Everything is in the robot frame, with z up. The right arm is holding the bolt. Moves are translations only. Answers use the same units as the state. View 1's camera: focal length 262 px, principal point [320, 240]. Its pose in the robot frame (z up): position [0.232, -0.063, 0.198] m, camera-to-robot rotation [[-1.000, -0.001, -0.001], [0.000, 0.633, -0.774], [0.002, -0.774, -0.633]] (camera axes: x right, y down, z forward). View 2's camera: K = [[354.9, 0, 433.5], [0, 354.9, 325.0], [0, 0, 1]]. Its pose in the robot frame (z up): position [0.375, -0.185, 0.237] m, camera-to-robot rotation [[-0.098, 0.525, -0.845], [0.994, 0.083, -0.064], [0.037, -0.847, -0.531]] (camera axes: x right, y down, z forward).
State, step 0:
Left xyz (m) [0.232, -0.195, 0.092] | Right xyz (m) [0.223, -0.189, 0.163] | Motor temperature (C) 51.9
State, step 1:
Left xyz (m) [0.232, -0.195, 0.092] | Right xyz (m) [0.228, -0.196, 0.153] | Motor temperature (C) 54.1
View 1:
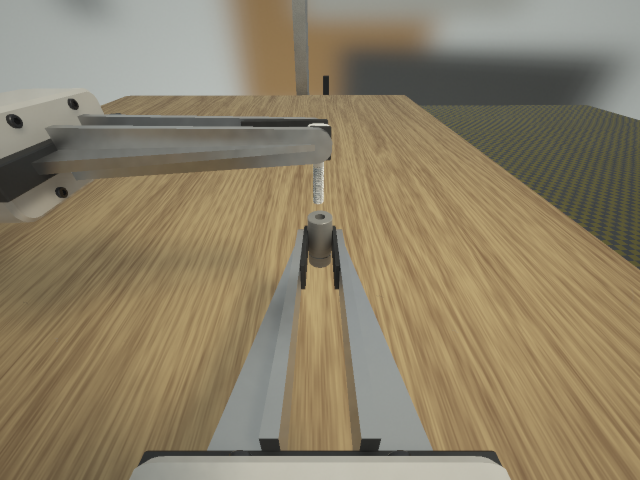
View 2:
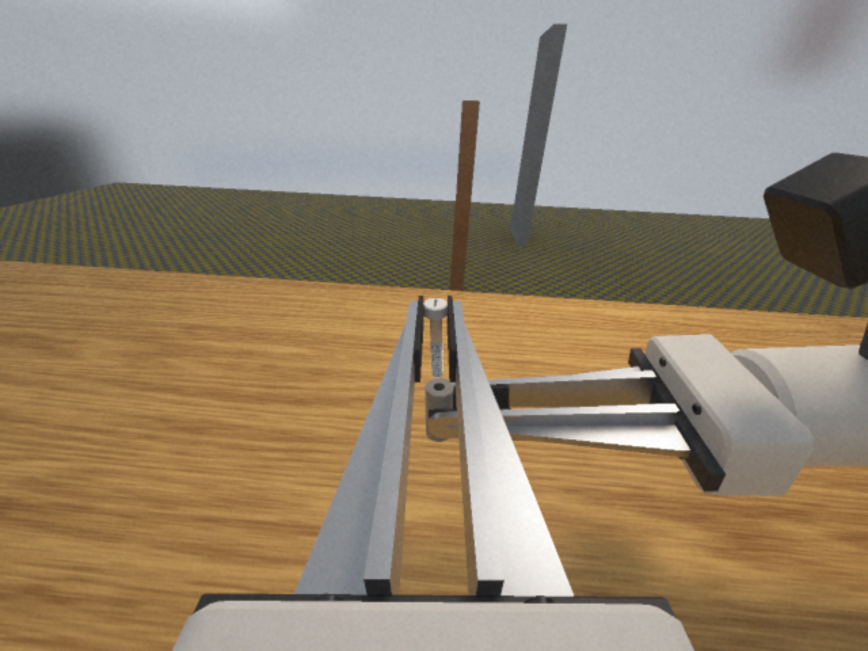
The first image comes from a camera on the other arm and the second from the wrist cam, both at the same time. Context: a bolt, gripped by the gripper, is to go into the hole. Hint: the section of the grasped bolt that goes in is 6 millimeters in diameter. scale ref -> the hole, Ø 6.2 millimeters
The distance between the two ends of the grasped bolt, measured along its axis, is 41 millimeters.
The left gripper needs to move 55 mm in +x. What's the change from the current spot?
[0.055, 0.000, 0.000]
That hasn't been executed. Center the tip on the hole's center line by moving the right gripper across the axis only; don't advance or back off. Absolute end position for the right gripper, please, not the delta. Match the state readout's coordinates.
[0.227, -0.195, 0.153]
